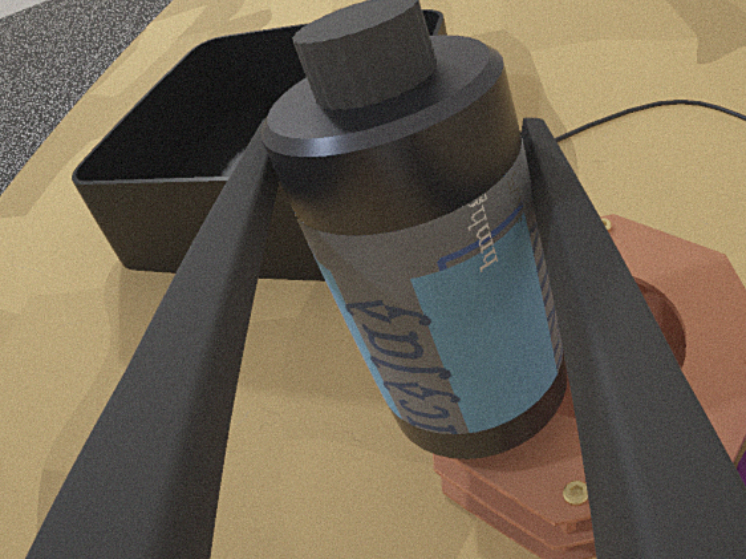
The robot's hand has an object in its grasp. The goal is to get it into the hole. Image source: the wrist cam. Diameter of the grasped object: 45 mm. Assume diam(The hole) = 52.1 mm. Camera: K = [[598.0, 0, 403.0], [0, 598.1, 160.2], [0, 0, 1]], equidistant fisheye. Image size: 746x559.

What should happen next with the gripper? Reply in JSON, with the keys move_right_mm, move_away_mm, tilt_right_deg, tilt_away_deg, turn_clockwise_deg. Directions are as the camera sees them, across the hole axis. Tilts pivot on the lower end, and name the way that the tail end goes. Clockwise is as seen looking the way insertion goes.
{"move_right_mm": 31.1, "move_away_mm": 17.5, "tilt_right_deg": 6, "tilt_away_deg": -6, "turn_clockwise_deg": 0}

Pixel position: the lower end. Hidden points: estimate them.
(479, 388)

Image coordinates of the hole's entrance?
(594, 337)

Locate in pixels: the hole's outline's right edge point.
(685, 327)

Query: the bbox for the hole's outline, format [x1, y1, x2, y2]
[502, 269, 686, 419]

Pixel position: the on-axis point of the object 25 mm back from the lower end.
(457, 321)

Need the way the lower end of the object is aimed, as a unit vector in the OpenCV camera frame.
[0.28, 0.85, 0.45]

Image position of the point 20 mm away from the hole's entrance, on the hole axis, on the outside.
(597, 290)

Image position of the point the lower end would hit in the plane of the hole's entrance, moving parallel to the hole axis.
(481, 399)
